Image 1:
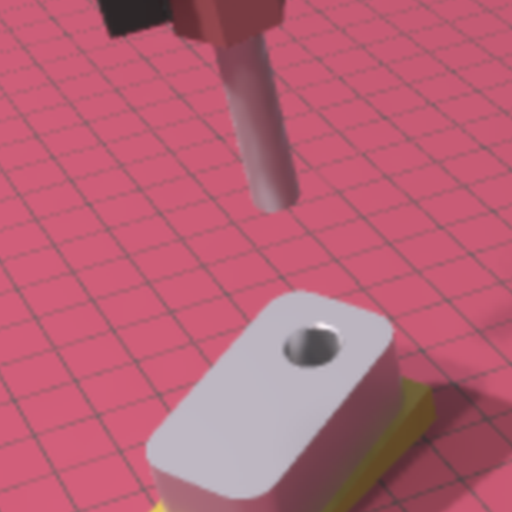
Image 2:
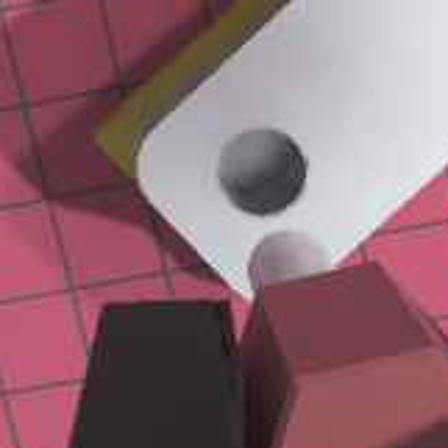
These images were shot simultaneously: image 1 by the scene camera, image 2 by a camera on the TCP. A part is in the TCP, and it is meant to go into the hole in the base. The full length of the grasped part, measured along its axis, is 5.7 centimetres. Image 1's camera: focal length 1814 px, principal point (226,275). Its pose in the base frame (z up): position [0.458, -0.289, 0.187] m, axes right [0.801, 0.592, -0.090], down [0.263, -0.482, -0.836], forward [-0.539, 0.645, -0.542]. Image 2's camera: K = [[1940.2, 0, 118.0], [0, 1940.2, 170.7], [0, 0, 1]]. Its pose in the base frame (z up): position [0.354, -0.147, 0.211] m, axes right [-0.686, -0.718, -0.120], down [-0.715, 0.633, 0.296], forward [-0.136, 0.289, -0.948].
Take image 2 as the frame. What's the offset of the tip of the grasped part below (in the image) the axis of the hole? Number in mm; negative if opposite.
3.4

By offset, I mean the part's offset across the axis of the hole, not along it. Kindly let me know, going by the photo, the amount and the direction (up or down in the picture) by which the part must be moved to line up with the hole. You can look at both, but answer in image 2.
Up, 3.4 mm

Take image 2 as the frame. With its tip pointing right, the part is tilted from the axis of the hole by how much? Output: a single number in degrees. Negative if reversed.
-0.9

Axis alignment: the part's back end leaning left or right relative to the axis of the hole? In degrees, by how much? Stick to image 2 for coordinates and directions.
Right, 0.9°
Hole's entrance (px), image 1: (313,345)
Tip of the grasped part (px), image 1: (276,196)
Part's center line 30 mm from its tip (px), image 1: (236,33)
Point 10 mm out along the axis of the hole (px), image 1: (302,299)
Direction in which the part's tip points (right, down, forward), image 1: [0.20, 0.73, 0.65]
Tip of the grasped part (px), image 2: (288,269)
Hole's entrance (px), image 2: (262,172)
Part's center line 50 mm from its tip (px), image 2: (372,444)
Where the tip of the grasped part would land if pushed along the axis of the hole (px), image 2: (264,205)
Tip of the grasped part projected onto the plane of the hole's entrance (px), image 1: (307,332)

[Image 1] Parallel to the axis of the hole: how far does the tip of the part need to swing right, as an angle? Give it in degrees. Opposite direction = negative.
-0.8

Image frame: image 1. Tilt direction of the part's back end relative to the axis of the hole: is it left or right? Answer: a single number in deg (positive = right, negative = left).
-0.8
